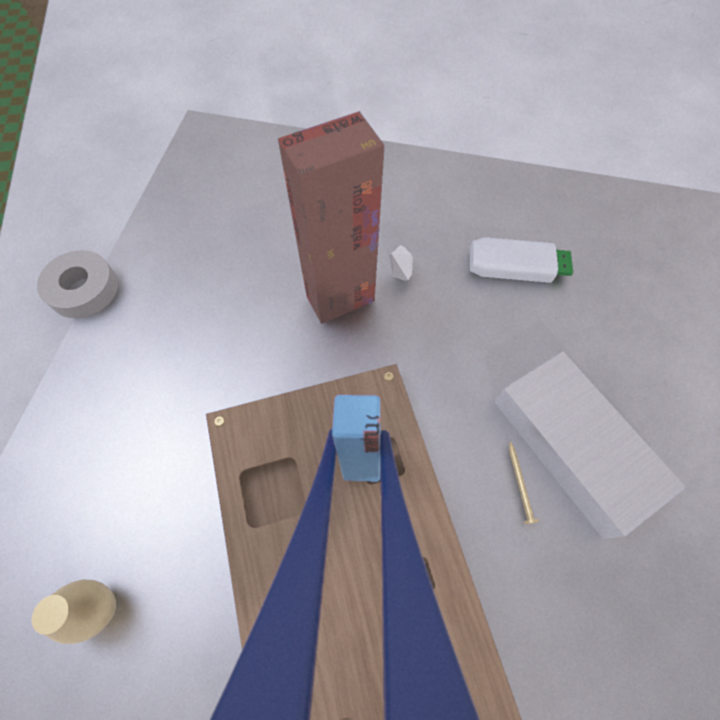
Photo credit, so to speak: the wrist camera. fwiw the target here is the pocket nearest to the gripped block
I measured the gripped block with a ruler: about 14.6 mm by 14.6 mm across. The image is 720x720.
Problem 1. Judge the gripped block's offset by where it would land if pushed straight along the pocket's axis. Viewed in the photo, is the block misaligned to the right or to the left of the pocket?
Left
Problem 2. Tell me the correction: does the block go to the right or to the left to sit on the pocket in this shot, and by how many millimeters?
To the right, 7.7 millimeters
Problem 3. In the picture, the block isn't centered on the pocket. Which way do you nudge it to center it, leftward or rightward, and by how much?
Rightward, 7.7 mm
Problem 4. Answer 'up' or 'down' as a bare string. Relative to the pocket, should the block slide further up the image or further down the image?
up
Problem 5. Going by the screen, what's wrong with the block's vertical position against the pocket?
It's low
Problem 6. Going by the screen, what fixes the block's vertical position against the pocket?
Bring it higher
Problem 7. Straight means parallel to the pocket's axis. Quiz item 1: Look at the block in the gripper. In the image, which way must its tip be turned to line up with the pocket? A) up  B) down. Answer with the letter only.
A
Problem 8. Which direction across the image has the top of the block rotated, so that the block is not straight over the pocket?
Left
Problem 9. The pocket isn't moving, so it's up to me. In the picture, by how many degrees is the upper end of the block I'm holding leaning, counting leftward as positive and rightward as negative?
3°
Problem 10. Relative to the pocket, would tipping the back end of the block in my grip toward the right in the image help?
Yes
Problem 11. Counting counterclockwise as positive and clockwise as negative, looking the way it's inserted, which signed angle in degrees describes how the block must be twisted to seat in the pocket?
18°
